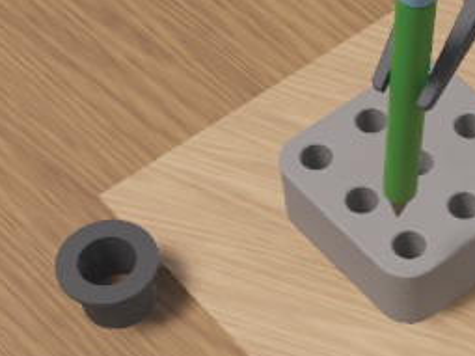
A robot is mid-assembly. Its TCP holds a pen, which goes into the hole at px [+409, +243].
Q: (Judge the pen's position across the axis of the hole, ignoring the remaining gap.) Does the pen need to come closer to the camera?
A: No.
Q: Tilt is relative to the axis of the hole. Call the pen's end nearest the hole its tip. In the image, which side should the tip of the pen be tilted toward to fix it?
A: Right
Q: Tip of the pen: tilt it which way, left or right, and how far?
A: 4° to the right
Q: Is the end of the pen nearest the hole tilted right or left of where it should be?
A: left
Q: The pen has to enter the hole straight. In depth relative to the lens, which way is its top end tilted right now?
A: Toward the lens
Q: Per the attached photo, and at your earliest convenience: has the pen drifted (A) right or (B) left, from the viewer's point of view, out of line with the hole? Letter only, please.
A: B
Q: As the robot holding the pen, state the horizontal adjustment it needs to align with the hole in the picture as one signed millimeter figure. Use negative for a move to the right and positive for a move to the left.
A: -3.6 mm
